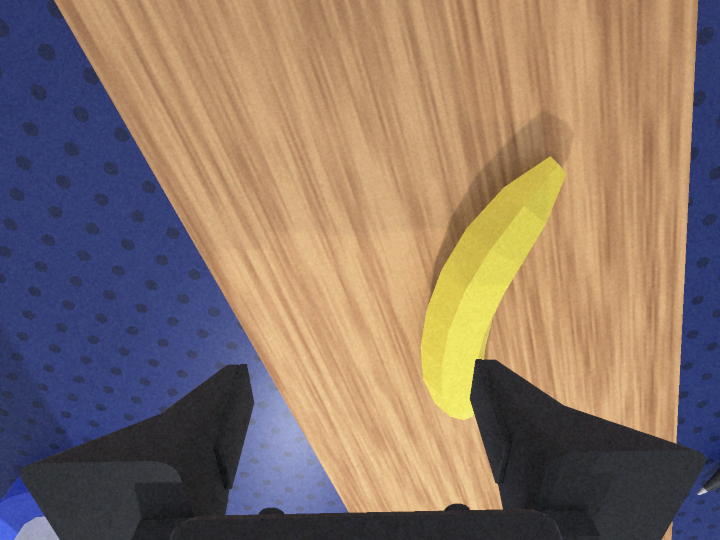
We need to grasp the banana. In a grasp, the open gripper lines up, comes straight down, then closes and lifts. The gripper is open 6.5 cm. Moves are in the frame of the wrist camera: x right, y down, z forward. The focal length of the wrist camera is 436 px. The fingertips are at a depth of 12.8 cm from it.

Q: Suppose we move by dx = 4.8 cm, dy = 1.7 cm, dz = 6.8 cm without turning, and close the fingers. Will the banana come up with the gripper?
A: No

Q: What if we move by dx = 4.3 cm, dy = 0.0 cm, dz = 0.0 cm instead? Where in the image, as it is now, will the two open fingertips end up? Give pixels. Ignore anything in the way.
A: (396, 383) and (616, 378)

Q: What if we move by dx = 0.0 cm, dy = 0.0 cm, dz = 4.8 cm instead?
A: (280, 352) and (441, 349)
